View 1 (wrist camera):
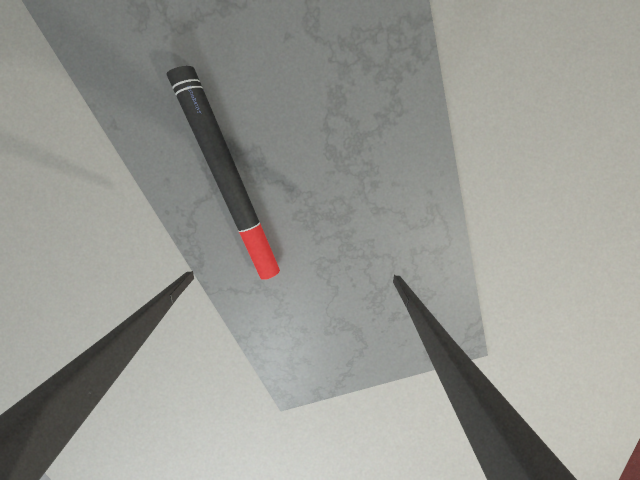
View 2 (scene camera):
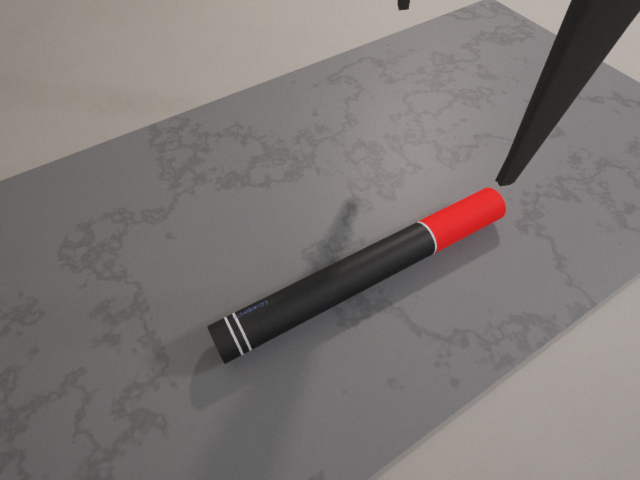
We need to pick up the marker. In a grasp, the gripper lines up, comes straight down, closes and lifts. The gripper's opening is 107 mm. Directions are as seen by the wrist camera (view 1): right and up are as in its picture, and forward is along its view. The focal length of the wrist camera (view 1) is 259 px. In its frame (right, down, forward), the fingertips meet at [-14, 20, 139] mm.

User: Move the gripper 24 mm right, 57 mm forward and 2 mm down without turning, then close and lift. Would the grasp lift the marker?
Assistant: No.

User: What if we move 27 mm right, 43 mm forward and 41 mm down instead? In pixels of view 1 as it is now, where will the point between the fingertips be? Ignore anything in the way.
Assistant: [338, 326]

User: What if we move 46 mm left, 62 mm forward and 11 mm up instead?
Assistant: [243, 251]
